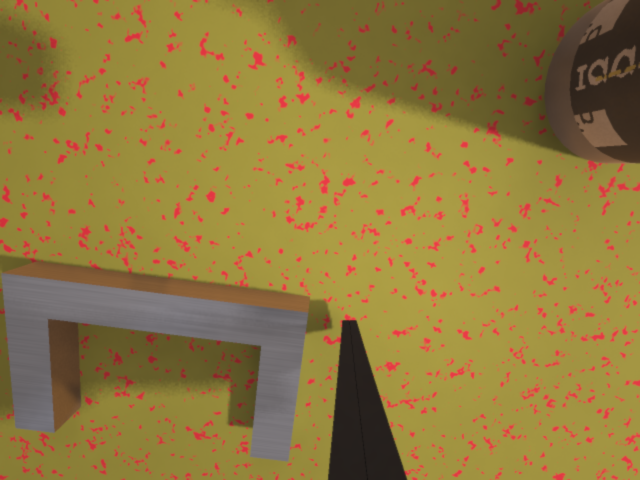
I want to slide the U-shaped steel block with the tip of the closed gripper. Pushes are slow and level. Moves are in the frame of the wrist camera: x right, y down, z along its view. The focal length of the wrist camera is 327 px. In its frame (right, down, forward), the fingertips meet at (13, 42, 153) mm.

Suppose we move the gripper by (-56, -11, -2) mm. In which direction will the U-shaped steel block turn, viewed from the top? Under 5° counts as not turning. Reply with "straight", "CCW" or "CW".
CCW

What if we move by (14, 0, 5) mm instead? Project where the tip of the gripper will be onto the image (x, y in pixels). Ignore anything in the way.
(376, 327)

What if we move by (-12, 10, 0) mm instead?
(322, 352)

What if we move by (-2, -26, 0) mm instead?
(344, 275)
